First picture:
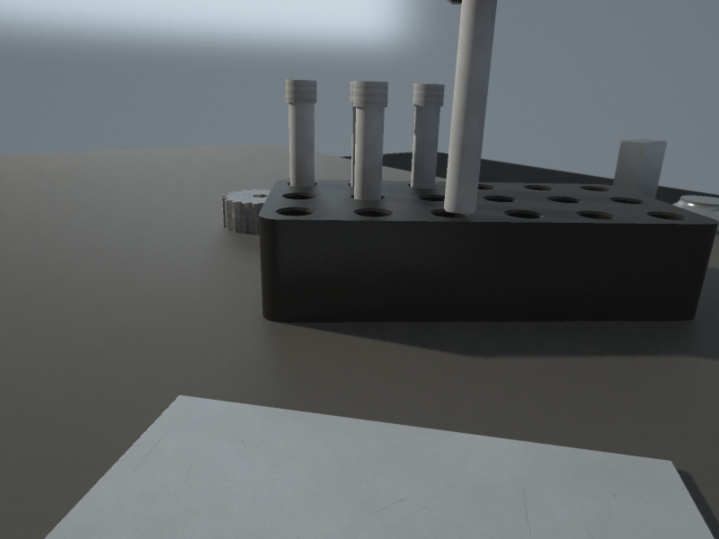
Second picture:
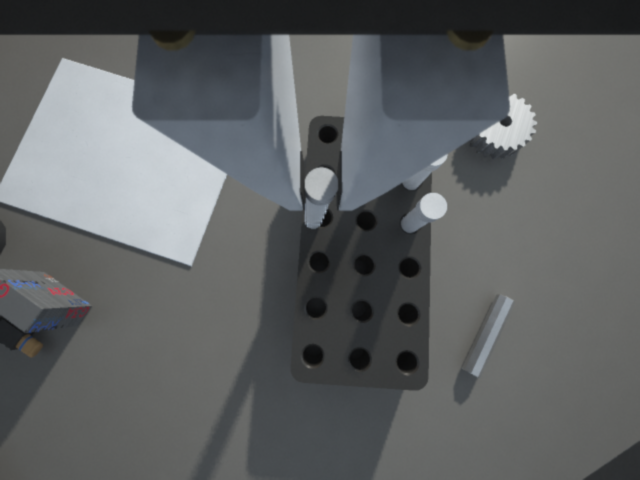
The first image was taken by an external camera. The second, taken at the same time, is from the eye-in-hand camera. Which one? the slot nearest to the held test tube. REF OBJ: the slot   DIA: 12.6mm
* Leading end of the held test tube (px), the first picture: (459, 211)
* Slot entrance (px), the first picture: (449, 213)
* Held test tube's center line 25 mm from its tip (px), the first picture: (466, 141)
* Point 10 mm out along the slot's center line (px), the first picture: (451, 186)
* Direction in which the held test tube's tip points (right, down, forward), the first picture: [-0.05, 0.96, 0.26]
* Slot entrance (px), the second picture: (322, 217)
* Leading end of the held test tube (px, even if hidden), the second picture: (313, 219)
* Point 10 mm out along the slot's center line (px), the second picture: (322, 214)
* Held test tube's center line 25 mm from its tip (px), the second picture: (315, 212)
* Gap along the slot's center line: 2.0 mm
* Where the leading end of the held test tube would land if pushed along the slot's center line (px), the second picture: (313, 220)
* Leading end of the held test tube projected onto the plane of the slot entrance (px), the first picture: (458, 216)

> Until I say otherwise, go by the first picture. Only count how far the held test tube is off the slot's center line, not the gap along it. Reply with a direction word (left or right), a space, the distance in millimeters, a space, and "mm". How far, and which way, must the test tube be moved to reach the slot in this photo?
left 3.7 mm

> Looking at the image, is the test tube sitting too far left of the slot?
No

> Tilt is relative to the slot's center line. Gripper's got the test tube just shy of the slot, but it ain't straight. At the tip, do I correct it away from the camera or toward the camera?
Away

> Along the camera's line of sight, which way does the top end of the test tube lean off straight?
Away from the camera

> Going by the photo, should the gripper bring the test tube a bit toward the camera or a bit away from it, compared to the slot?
A bit away from the camera, 4.7 mm.
